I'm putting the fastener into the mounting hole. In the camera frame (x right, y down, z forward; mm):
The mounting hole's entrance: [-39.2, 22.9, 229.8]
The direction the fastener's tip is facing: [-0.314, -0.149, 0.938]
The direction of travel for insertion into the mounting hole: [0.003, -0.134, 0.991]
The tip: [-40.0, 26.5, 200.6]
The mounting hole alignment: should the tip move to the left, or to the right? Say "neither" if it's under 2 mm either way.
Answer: neither

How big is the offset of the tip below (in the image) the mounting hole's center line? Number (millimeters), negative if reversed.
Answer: -0.3

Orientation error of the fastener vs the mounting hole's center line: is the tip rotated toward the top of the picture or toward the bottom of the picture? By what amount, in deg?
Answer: up, 1 degree

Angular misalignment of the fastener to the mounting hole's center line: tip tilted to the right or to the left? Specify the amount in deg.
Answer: left, 19 degrees
